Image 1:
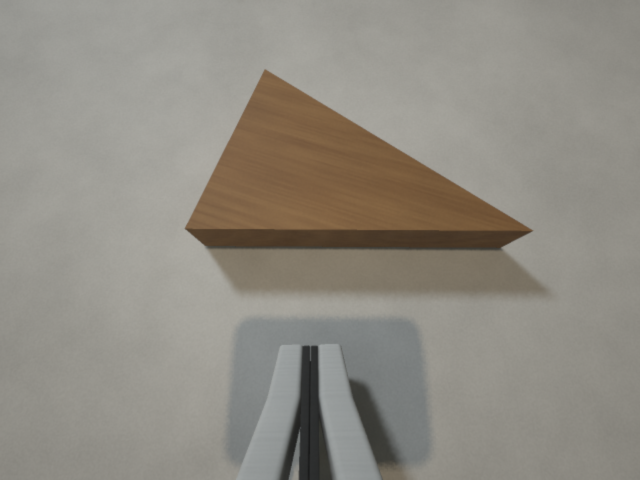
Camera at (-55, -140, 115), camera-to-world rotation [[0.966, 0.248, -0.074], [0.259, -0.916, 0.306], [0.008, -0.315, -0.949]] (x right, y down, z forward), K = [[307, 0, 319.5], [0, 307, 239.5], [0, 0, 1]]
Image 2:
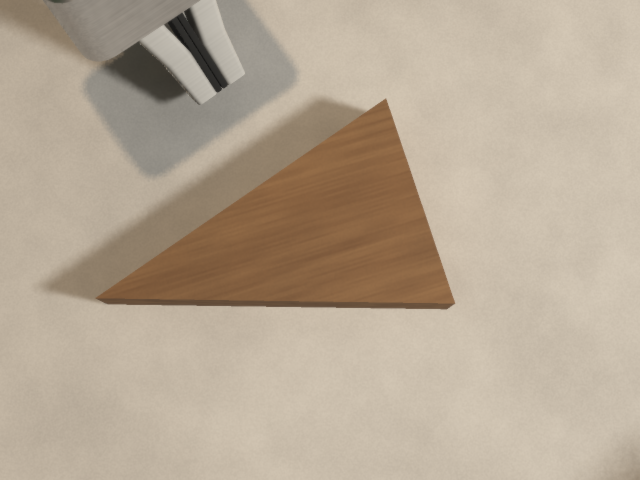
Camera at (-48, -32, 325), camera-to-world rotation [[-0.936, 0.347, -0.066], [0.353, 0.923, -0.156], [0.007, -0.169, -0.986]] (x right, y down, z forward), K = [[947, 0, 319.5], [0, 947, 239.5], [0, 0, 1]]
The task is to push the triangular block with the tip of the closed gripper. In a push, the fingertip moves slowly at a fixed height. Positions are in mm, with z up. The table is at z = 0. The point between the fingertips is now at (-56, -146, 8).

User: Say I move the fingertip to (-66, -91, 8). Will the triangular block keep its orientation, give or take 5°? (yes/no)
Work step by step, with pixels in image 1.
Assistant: The push goes from (310, 356) to (322, 202).
In image 1, it goes mostly up.
The center of mass is at (323, 182).
The push's line passes through the center of mass.
Pushing up, through the center of mass, slides it with almost no turn.
Answer: yes

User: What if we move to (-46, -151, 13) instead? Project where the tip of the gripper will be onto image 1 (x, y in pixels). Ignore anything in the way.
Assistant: (335, 384)
